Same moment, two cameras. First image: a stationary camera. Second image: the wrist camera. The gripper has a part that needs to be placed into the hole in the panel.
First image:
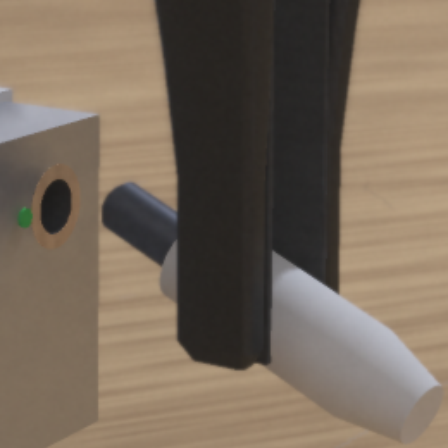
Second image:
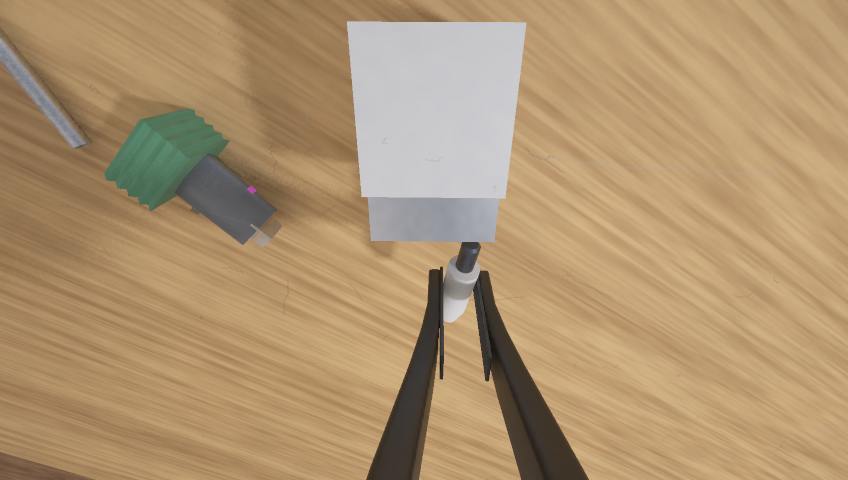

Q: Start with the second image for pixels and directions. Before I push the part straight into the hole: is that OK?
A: No. Swing the part's tail end 9° to the right and 20° toward the viewer, pivoting on its tip. Move the part 3.6 mm to the left. Then slide it straight in.
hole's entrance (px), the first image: x=55, y=206
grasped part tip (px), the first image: x=114, y=201
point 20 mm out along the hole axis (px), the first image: x=224, y=235
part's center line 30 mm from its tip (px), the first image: x=340, y=358
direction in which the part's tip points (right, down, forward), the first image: [-0.71, -0.44, 0.55]
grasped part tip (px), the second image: x=471, y=243
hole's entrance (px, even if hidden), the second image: x=459, y=227
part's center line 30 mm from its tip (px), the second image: x=453, y=300
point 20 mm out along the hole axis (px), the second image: x=456, y=287
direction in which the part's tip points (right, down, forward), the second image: [0.11, -0.65, -0.75]
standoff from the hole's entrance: 4.8 mm
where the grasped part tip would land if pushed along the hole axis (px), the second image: x=473, y=228
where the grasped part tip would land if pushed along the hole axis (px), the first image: x=75, y=194
